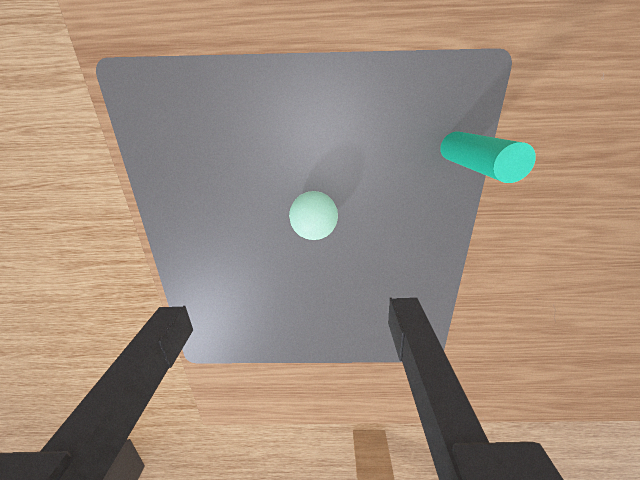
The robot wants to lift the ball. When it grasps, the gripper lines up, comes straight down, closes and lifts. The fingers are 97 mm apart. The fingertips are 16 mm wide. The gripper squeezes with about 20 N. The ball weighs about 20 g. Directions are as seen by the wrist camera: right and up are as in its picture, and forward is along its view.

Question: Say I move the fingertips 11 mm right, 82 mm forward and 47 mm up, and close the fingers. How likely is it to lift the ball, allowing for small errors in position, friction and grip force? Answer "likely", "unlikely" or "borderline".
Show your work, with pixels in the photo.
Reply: Open fingertips: (253, 228) and (377, 222)
Their height above the table: 34 mm
Way in: clear.
The fingers overlap it by 5 mm from their tips.
They meet a corner or a slope.
That's too steep for friction to hold.
Answer: unlikely

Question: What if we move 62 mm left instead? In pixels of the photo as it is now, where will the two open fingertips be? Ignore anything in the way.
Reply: (62, 317) and (258, 310)

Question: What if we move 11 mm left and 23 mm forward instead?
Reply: (190, 306) and (359, 300)

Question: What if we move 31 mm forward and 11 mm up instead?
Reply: (213, 285) and (375, 278)

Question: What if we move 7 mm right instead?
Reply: (204, 317) and (403, 310)

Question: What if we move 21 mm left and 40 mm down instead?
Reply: (146, 399) and (344, 393)

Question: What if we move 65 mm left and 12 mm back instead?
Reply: (32, 325) and (247, 317)

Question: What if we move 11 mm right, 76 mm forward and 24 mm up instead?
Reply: (251, 258) and (378, 252)

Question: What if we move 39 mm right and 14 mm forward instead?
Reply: (274, 310) and (455, 303)
